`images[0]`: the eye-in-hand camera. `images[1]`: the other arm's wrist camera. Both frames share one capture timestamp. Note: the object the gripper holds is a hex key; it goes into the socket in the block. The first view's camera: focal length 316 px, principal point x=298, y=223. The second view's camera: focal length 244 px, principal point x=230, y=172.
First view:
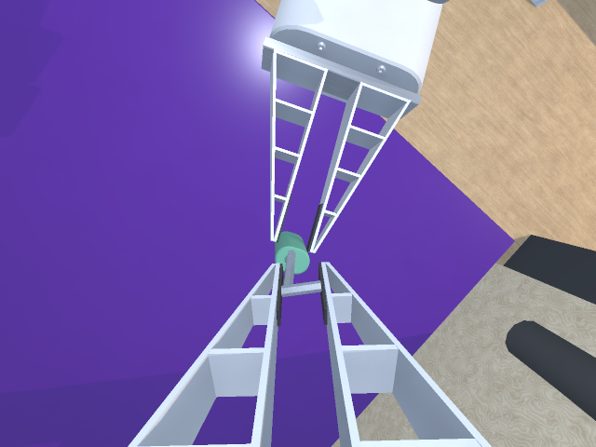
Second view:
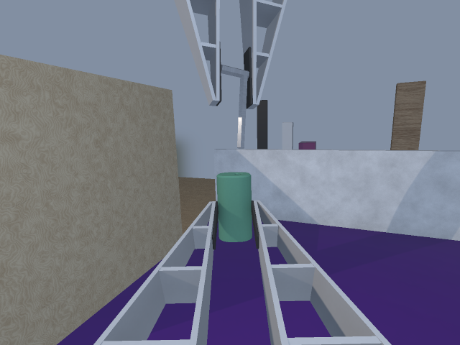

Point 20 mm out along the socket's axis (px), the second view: x=236, y=134
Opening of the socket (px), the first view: x=288, y=259
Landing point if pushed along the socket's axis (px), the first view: x=290, y=245
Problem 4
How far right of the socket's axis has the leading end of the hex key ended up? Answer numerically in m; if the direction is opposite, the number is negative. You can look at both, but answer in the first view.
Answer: +0.0020
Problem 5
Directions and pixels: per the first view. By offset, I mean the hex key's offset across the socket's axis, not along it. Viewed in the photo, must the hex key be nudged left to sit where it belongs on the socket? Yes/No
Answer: Yes
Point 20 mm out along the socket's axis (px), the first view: x=290, y=273
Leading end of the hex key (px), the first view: x=291, y=253
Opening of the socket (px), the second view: x=237, y=173
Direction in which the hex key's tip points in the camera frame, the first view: [0.03, -0.28, 0.96]
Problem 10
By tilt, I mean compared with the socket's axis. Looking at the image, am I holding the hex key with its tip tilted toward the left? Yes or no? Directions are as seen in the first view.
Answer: No
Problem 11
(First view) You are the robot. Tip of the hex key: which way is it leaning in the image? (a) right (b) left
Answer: a
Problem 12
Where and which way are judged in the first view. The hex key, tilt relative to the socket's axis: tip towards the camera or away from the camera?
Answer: Towards
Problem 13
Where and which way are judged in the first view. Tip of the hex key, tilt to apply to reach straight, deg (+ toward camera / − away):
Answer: -4°
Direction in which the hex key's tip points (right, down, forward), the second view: [-0.04, 1.00, 0.04]
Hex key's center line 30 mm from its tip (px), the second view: x=243, y=84
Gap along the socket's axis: 0.0136 m
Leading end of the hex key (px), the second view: x=240, y=148
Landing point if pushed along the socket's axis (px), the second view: x=241, y=176
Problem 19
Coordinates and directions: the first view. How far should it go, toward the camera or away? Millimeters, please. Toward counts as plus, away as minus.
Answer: -7.1 mm
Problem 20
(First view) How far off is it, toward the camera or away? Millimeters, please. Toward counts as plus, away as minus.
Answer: +7.1 mm
